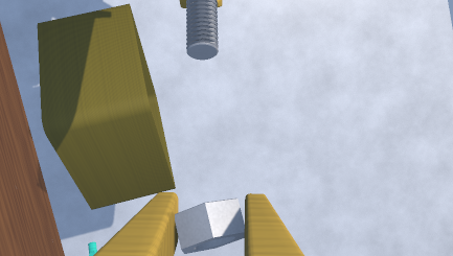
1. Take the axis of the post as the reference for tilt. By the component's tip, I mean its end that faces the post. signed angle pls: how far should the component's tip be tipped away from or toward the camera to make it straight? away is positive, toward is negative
+4°

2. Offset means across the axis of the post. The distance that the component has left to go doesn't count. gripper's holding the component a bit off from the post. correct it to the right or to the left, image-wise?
to the left

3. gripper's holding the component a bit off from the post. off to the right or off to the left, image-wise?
to the right

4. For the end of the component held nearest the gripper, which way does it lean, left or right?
right

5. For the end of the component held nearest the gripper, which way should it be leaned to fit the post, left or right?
left

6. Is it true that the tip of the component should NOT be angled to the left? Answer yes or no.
yes

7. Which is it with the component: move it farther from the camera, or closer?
Move it farther from the camera, 8.8 mm.
